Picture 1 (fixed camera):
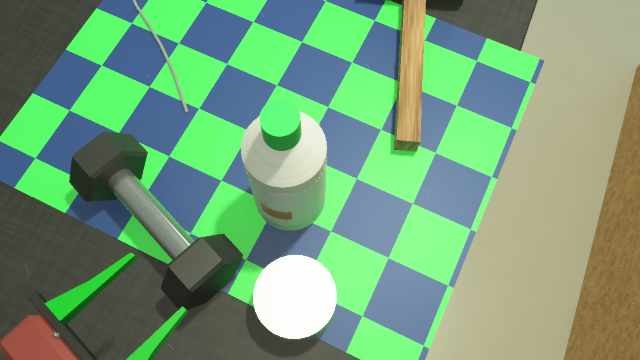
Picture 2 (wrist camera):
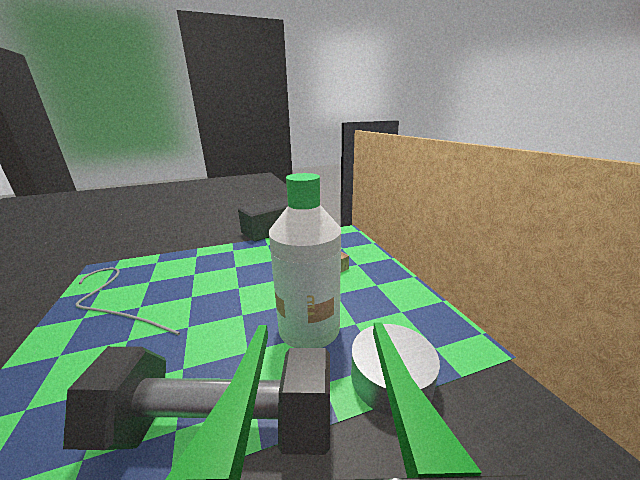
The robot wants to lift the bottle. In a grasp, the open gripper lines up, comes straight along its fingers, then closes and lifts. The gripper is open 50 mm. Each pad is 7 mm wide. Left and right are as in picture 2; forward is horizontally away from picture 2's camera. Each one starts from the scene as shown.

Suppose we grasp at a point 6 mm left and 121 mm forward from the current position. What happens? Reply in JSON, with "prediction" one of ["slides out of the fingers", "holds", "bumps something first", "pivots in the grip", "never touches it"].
{"prediction": "bumps something first"}

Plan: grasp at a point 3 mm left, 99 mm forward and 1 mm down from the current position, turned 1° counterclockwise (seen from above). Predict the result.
The fingers miss it, and close on air.

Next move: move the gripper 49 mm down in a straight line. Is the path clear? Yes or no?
Yes
